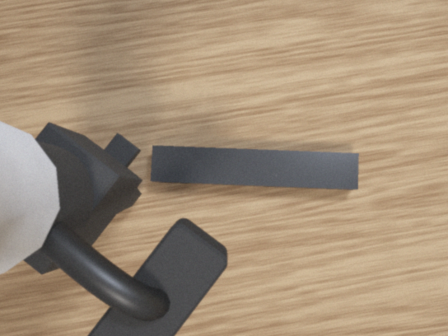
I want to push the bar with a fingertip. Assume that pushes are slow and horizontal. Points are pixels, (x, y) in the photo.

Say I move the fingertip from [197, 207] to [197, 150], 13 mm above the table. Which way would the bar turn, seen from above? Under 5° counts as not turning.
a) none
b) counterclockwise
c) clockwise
c
